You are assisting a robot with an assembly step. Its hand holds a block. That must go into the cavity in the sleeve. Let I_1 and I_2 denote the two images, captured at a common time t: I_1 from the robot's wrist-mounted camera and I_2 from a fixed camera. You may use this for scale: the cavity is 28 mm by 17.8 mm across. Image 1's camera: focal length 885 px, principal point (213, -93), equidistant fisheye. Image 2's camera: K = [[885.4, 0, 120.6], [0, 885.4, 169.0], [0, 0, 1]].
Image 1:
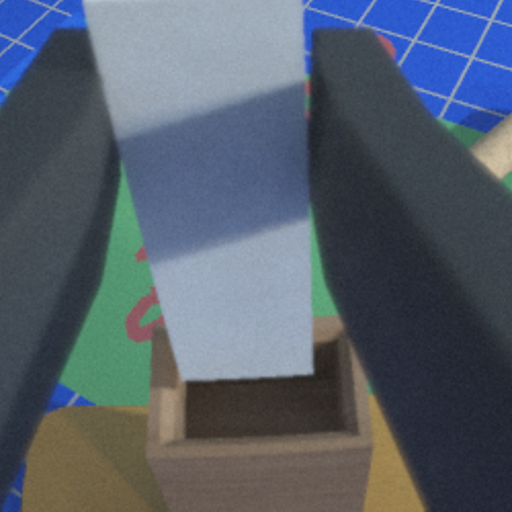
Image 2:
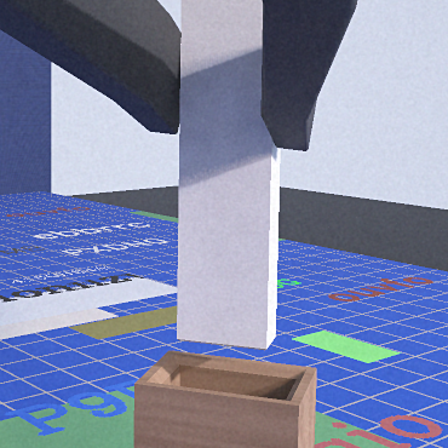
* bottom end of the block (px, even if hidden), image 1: (246, 351)
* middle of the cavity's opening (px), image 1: (257, 385)
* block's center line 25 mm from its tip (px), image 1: (234, 270)
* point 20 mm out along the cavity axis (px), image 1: (250, 329)
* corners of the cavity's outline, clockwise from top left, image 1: (174, 343), (337, 334), (346, 426), (171, 435)
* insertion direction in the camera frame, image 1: [0.09, 0.83, 0.55]
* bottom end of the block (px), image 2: (226, 339)
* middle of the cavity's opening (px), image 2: (228, 375)
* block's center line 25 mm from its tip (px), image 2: (228, 232)
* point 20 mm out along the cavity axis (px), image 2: (230, 289)
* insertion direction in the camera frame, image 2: [-0.01, 0.99, 0.10]
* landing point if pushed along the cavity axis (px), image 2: (225, 370)
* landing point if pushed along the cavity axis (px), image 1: (249, 370)
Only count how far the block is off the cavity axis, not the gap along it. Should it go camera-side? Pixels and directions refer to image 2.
Yes.
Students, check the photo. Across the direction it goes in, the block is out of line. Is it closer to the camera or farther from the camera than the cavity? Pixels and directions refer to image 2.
Farther
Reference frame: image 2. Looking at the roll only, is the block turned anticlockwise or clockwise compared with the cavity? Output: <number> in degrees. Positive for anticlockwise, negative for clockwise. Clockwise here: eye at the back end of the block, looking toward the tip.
0.0
